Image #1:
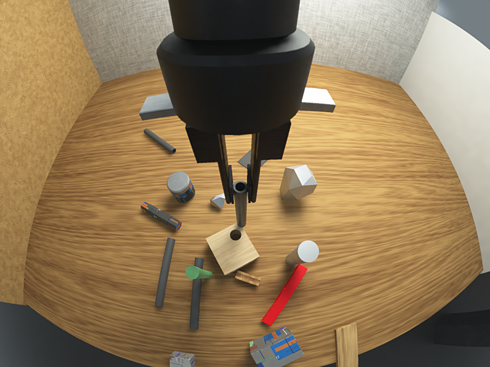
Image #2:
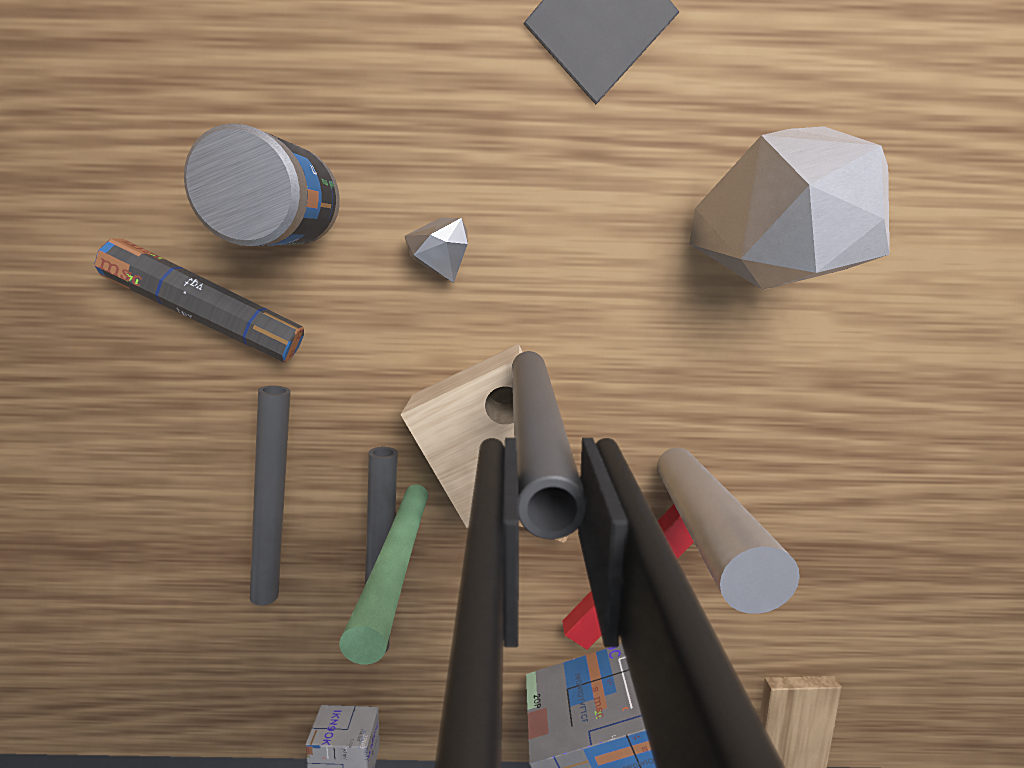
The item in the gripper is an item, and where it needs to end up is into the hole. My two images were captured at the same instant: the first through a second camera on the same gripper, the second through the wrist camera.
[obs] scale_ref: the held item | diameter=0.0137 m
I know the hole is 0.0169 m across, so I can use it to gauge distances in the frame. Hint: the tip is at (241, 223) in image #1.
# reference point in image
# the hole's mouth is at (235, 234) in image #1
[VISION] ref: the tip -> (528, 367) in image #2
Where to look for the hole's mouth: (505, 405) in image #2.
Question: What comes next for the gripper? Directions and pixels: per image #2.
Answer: Move the item 10.5 mm left and 16.6 mm away from the camera. Then slide it straight in.
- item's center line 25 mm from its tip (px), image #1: (241, 217)
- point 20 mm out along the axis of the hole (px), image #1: (234, 231)
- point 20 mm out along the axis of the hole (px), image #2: (504, 422)
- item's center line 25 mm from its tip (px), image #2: (531, 384)
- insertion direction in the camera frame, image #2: [0.00, -0.28, 0.96]
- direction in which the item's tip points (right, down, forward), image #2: [0.00, -0.27, 0.96]
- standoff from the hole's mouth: 2.3 mm
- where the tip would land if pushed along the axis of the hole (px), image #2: (528, 366)
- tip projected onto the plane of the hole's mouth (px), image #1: (241, 223)
